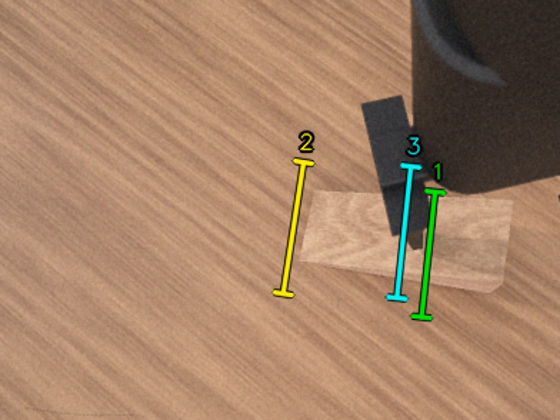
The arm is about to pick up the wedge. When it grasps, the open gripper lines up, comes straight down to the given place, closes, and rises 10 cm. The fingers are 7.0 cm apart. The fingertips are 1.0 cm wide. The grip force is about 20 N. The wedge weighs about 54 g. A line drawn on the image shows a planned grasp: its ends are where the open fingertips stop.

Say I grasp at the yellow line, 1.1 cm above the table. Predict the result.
The fingers miss it, and close on air.
